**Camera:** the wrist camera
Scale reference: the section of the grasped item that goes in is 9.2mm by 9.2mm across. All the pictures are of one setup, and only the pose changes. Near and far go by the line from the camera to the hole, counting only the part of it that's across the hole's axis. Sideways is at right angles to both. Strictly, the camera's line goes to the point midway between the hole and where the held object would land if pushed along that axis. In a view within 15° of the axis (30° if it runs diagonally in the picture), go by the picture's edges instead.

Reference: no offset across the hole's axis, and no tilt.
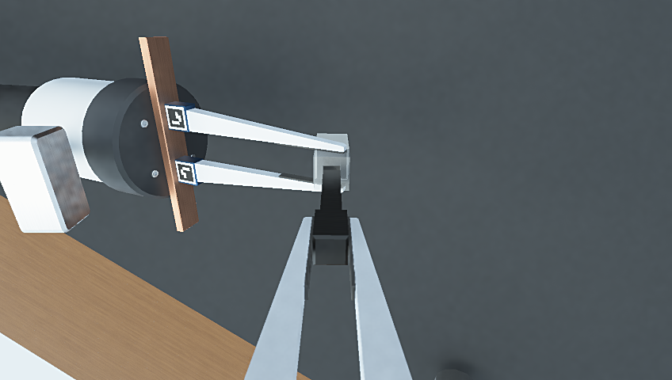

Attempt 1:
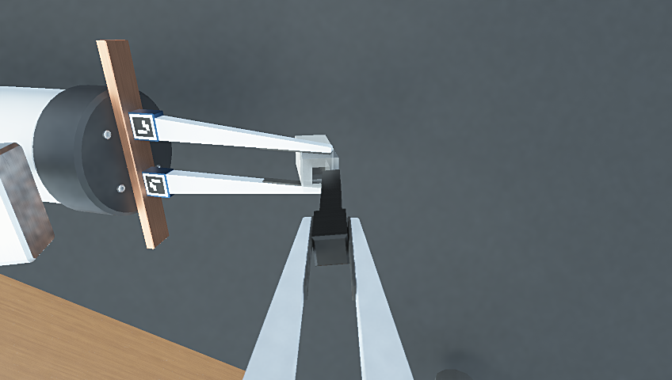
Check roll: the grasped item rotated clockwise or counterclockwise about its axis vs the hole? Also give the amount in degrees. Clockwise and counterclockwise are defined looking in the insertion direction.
6.0 deg counterclockwise
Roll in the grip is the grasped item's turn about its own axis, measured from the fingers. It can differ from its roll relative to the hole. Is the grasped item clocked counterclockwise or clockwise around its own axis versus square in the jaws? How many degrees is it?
6.0 deg counterclockwise
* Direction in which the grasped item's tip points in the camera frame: [-0.01, -0.42, 0.91]
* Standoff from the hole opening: 7 mm

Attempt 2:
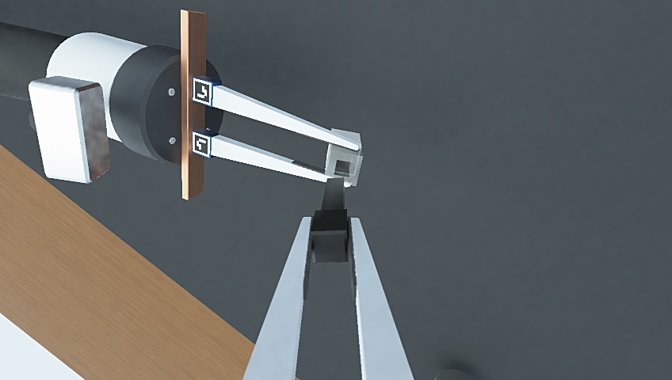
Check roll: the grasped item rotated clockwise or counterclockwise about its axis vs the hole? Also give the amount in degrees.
14.0 deg counterclockwise
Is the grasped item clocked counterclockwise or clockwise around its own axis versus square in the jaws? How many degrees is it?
4.3 deg counterclockwise
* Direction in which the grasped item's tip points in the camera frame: [0.03, -0.33, 0.94]
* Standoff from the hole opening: 23 mm
